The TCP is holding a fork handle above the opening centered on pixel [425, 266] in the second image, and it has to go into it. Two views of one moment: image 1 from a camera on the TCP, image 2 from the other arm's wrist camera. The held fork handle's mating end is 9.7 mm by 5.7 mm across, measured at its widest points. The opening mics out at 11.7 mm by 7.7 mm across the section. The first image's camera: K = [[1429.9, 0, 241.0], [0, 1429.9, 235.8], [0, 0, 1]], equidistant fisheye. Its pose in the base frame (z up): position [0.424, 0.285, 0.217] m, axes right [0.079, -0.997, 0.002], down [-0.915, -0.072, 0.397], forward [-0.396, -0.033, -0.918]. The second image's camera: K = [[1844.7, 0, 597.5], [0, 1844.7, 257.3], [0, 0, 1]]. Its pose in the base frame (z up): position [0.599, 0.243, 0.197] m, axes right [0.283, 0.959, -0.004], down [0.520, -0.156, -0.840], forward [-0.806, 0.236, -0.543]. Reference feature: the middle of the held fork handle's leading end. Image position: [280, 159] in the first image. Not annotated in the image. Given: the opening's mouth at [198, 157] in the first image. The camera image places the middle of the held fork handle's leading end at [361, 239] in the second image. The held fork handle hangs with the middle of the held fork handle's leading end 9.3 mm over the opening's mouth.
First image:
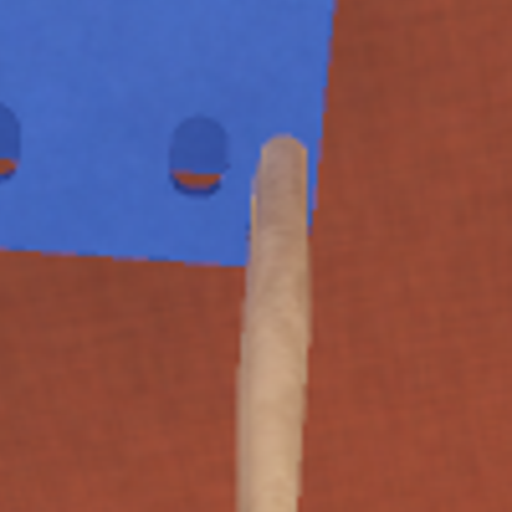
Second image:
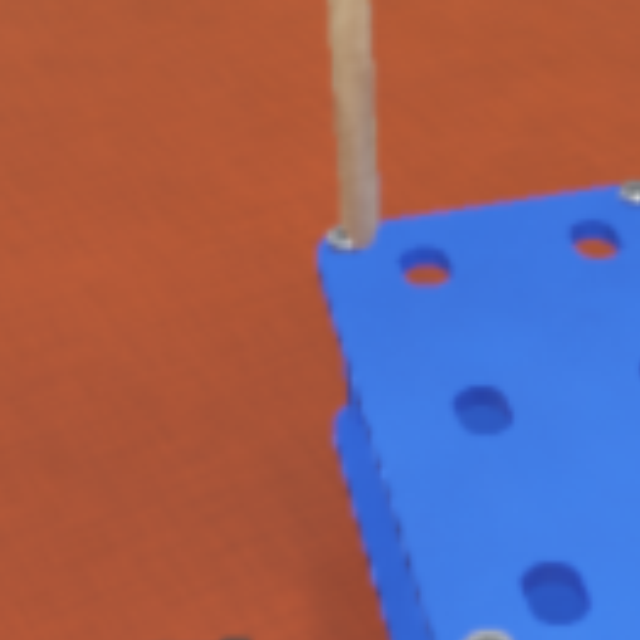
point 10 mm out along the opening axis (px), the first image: [196, 184]
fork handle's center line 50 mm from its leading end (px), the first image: [273, 358]
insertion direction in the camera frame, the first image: [0.00, -0.40, 0.92]
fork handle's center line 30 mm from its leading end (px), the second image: [352, 57]
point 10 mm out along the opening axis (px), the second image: [422, 212]
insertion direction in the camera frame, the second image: [0.00, 0.84, 0.54]
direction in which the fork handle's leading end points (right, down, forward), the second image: [-0.02, 0.86, 0.51]
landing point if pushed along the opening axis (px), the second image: [365, 290]
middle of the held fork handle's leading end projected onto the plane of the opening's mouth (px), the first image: [278, 134]
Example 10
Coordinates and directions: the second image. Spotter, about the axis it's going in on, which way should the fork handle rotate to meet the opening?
Counterclockwise
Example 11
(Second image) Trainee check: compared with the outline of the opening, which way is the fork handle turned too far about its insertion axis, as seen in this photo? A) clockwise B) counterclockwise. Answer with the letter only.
A
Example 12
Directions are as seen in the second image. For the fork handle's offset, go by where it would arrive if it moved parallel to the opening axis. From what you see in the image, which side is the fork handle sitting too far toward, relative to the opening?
The left
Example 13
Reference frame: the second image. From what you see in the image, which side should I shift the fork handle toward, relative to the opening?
The right
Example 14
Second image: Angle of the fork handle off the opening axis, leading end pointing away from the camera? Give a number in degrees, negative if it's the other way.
-2
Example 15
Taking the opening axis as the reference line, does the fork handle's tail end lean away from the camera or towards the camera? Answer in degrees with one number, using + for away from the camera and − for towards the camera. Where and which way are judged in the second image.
2
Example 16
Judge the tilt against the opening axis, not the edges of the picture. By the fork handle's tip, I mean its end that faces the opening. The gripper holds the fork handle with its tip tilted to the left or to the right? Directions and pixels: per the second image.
The tip is tilted to the left.
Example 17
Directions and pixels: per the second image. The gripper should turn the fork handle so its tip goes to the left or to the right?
So the tip goes to the right.
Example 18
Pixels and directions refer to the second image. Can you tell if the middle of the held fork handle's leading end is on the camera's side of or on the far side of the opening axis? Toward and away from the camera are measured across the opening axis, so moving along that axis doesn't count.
camera's side
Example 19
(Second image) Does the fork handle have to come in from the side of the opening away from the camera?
No
